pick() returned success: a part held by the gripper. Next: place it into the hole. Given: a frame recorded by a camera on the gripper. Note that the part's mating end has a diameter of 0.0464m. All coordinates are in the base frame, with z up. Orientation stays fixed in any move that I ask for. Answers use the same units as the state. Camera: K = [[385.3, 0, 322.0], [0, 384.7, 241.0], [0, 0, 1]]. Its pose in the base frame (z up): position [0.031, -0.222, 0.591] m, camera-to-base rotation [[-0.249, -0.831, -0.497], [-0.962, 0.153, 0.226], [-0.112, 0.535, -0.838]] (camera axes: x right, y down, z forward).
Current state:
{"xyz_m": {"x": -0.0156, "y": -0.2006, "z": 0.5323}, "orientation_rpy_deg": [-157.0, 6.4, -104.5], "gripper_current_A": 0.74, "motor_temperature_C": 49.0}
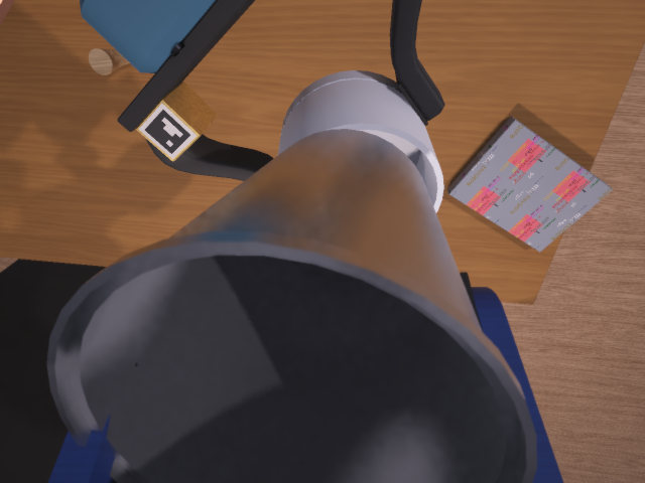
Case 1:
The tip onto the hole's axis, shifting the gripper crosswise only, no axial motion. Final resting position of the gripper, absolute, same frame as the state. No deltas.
{"x": -0.0263, "y": -0.2034, "z": 0.5294}
